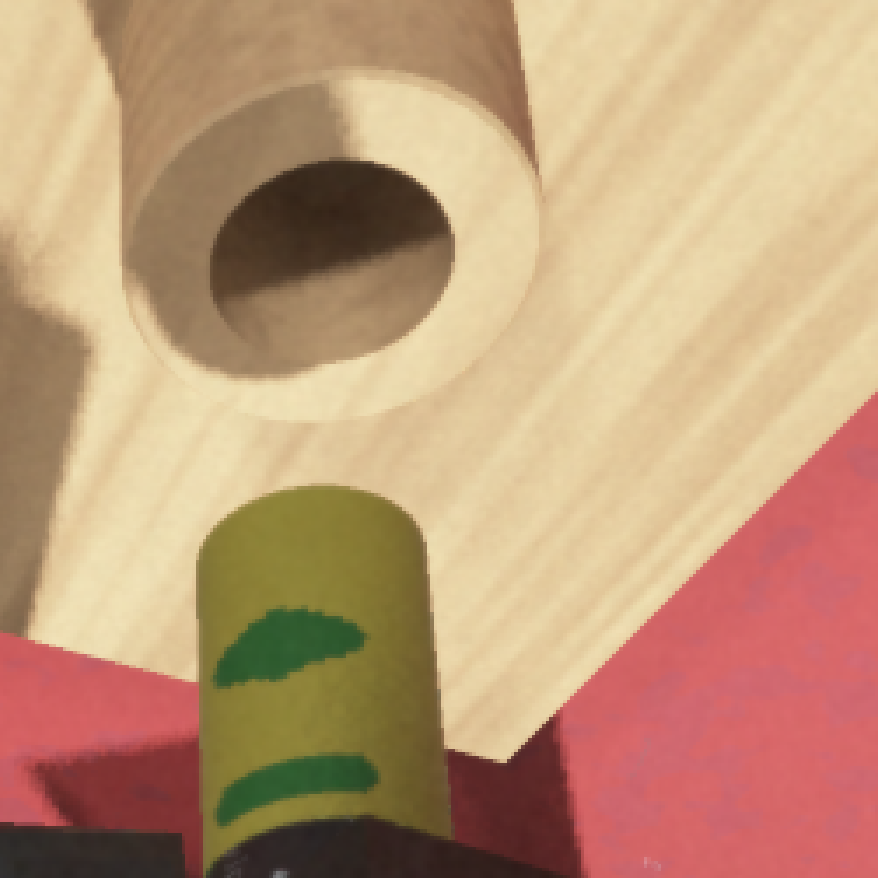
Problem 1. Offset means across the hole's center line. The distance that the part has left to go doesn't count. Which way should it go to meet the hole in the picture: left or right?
Right
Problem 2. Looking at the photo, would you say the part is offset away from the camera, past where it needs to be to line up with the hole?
Yes
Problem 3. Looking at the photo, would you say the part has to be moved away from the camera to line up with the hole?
No
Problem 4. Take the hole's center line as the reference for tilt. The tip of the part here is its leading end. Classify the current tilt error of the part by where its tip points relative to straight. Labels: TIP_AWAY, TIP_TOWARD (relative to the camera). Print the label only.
TIP_TOWARD
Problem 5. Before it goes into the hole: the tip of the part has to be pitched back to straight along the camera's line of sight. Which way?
Away from the lens
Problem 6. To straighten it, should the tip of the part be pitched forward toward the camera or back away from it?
The tip should be pitched back away from the camera.
